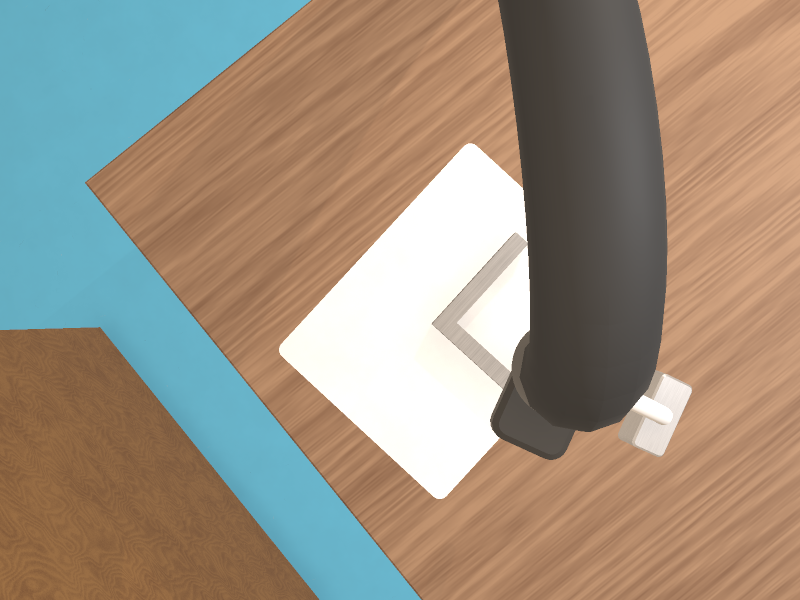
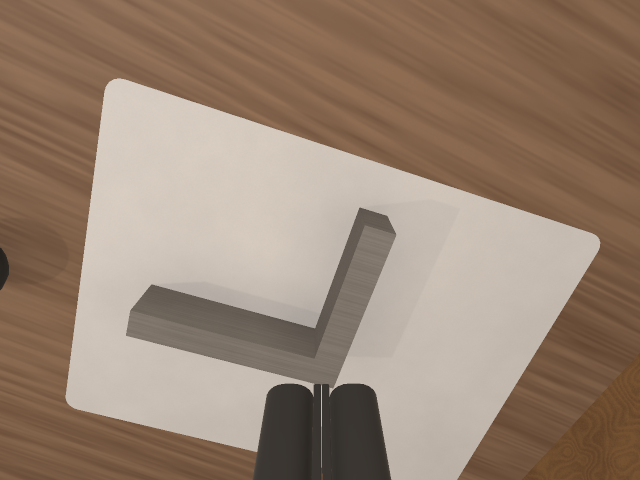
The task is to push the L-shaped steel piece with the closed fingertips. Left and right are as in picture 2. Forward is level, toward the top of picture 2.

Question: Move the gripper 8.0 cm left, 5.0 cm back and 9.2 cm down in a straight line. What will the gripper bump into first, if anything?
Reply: Nothing
